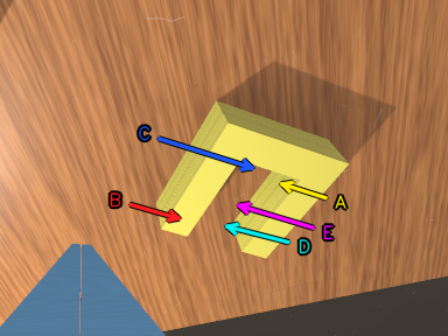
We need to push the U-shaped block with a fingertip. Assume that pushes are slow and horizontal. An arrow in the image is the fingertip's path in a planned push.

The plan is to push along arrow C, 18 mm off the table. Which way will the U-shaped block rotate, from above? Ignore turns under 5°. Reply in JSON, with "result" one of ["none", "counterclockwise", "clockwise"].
{"result": "clockwise"}
